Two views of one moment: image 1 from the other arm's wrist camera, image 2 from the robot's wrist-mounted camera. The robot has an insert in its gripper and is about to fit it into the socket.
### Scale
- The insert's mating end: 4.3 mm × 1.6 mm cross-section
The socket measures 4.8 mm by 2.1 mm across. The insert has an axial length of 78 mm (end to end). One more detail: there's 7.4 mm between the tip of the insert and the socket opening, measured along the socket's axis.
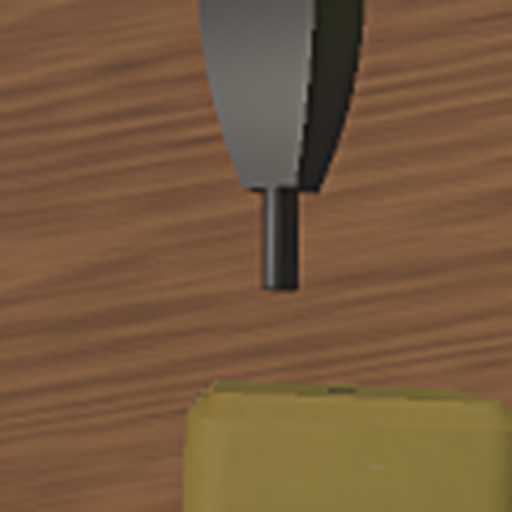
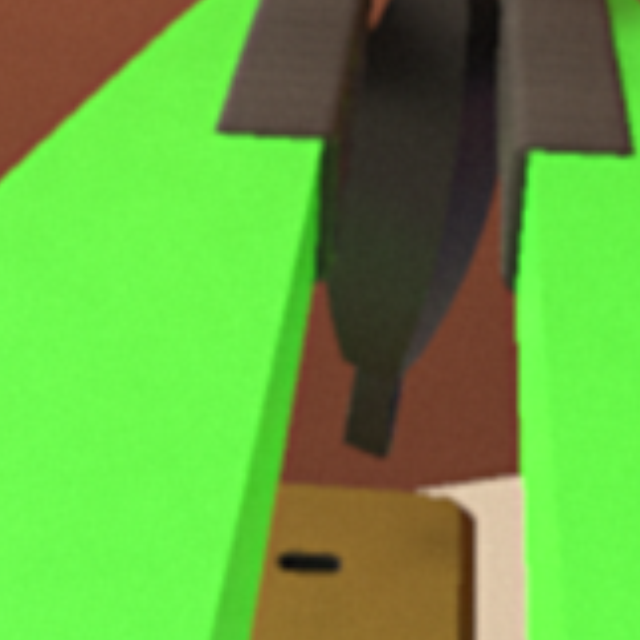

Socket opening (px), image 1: [339, 388]
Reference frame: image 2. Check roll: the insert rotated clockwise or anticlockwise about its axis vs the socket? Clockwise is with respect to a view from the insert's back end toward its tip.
Clockwise
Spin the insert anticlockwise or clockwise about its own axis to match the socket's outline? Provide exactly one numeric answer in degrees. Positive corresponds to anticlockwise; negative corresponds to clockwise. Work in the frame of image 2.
+26
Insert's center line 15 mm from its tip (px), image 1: [281, 102]
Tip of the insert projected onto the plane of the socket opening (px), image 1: [276, 385]
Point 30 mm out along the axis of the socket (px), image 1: [355, 0]
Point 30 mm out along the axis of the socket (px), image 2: [344, 221]
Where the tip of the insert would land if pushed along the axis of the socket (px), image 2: [357, 526]
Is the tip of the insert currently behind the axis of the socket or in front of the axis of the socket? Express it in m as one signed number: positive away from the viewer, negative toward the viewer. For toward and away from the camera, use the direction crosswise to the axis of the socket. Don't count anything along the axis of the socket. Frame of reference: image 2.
+0.005
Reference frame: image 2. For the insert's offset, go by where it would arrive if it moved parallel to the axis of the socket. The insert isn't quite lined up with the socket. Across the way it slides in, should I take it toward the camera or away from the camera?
toward
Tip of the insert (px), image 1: [280, 291]
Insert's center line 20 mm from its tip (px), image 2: [405, 223]
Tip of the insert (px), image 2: [365, 447]
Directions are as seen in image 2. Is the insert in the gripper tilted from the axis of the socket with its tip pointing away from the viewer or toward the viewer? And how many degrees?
Toward, 2 degrees
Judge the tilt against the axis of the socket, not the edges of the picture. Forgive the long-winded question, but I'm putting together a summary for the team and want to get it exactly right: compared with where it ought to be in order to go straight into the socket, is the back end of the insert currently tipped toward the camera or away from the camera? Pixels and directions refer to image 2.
Away
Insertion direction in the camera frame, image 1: [-0.04, 1.00, 0.03]
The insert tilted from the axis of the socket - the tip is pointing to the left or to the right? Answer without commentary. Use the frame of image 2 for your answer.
Left
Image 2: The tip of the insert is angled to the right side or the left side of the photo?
It is angled to the left side.
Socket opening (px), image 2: [309, 562]
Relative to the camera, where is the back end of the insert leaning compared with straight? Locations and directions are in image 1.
Away from the camera
